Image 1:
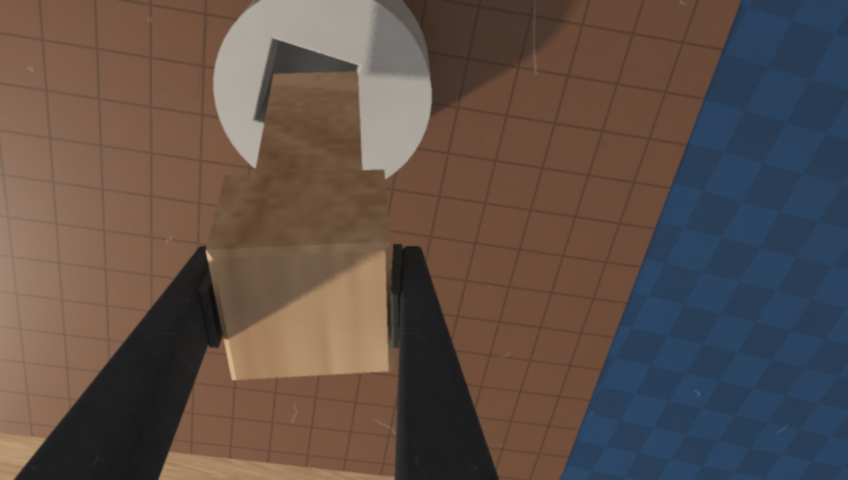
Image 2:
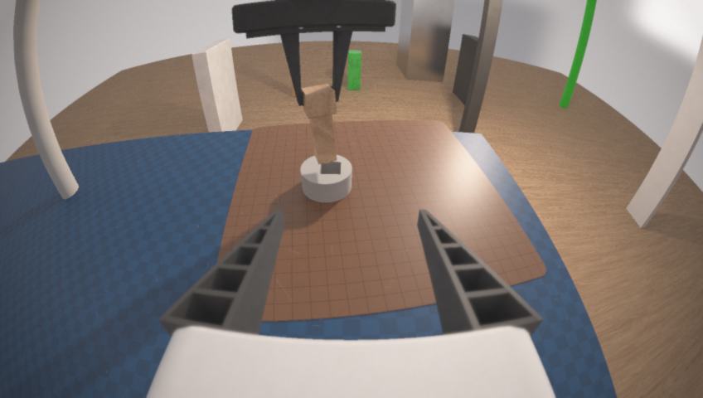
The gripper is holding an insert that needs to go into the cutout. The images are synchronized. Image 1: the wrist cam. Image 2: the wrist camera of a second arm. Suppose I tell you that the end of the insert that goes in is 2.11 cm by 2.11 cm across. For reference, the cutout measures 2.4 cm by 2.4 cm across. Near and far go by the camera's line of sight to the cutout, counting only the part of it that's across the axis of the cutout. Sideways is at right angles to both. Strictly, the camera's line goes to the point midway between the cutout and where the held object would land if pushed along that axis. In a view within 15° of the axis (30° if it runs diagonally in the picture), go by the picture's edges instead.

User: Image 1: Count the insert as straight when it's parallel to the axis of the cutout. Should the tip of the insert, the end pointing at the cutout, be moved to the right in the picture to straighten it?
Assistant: Yes
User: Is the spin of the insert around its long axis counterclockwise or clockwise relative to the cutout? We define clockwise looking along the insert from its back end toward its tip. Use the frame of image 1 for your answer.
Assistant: counterclockwise
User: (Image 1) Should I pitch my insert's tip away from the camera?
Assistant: Yes.
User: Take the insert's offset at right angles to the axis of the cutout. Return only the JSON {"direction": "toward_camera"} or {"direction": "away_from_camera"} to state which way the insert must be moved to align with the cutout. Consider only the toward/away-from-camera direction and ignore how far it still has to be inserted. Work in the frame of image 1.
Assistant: {"direction": "away_from_camera"}
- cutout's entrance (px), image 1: (305, 93)
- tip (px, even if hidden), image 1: (319, 109)
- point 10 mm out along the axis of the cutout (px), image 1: (301, 105)
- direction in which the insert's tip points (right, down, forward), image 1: [-0.08, -0.58, 0.81]
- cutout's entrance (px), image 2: (330, 167)
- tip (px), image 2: (325, 158)
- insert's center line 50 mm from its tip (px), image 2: (320, 117)
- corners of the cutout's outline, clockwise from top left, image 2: (321, 161), (341, 162), (340, 174), (319, 173)
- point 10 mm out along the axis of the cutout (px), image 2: (330, 160)
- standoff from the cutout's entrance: 13 mm
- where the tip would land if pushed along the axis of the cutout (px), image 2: (326, 168)
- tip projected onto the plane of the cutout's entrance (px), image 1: (324, 92)
